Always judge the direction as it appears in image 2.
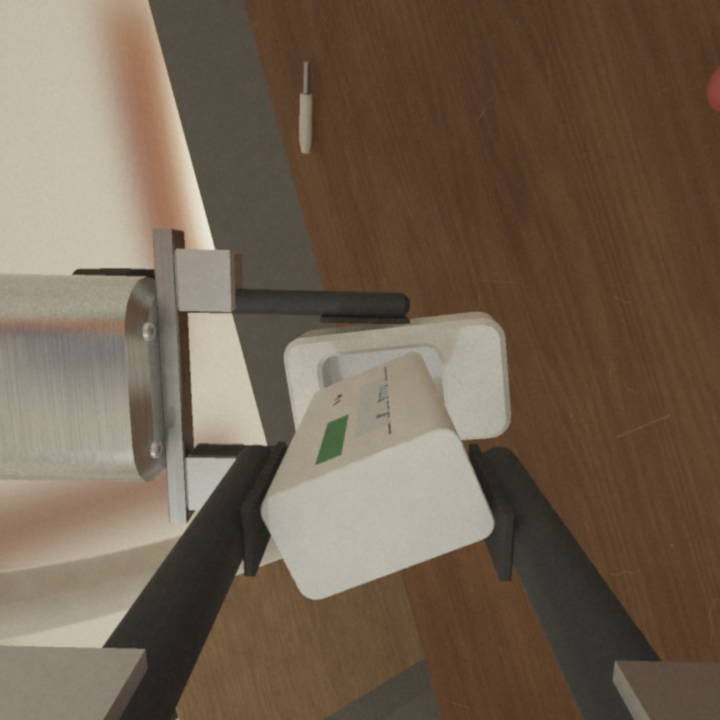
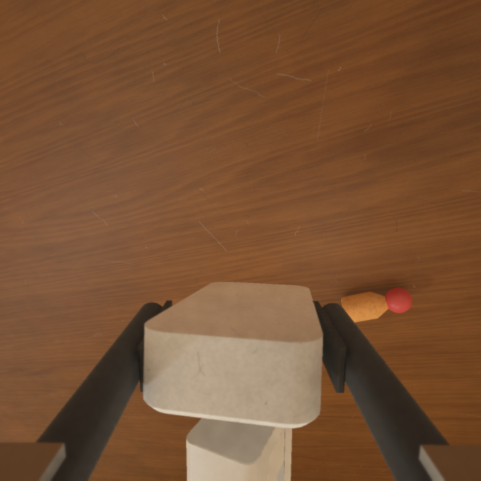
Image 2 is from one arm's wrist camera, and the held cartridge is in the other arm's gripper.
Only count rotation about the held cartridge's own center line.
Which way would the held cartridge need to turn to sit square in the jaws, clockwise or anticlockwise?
Anticlockwise
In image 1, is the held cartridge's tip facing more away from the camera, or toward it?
Away
